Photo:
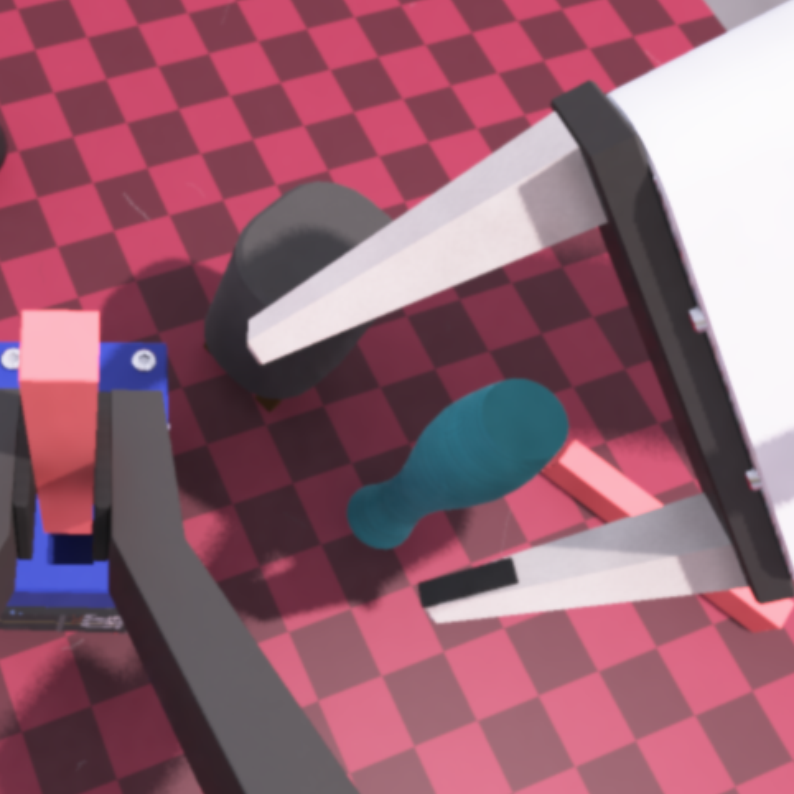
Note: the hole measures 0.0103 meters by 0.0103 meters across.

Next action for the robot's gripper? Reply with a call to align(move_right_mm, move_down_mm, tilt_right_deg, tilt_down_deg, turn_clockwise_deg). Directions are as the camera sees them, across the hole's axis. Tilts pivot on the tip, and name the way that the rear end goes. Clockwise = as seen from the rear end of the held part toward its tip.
align(0.1, 0.1, 0, 0, 0)
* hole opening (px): (70, 541)
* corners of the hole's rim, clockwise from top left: (48, 518), (94, 519), (94, 565), (46, 564)
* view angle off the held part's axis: 16°
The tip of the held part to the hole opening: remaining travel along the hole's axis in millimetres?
Can't tell exactly when looking along the axis: roughly 18 to 37 mm. A look from the side would settle it.
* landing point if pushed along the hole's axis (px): (70, 541)
